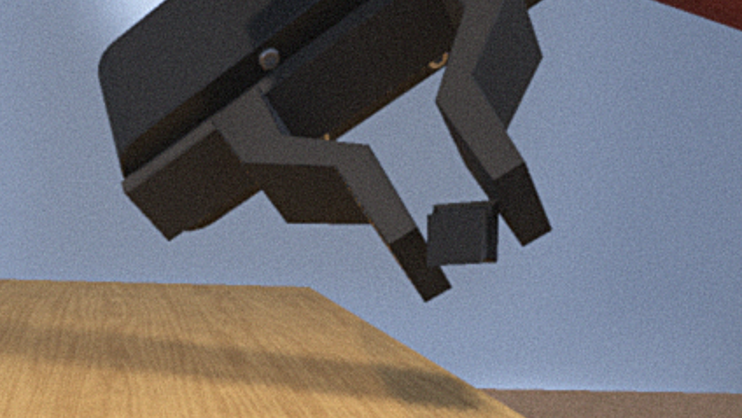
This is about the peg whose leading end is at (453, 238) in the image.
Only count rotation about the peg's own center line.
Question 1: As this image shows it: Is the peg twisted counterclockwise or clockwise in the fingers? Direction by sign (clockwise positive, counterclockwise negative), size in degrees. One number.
29.1
